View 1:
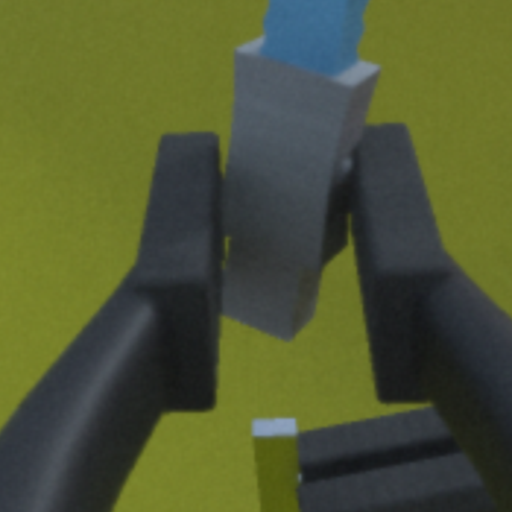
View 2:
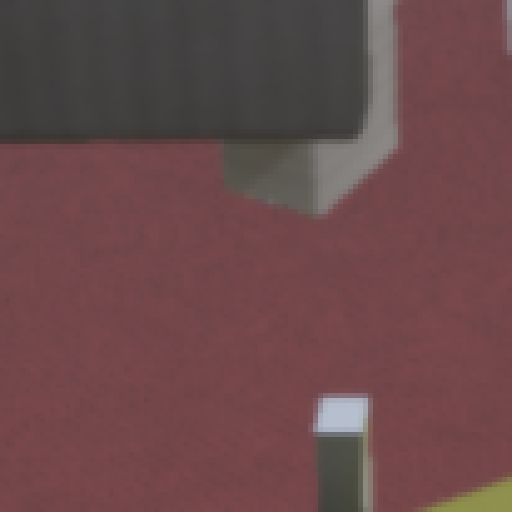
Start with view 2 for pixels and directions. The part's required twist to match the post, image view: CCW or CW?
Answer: CCW

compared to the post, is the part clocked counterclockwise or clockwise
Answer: clockwise

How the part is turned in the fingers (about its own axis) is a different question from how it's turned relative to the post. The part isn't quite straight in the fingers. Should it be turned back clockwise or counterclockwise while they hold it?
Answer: It should be turned back counterclockwise, 28 degrees.

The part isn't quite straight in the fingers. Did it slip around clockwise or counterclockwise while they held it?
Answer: It slipped around clockwise, 28 degrees.

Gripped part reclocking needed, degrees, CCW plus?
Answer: +28°

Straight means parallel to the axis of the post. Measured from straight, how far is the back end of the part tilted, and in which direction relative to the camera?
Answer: 13°, toward the camera

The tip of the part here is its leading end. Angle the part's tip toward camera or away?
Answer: toward

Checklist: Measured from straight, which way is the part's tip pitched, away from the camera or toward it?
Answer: The tip is pitched 13° away from the camera.

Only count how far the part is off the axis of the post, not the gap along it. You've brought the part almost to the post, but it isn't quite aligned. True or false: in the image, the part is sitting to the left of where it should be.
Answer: True
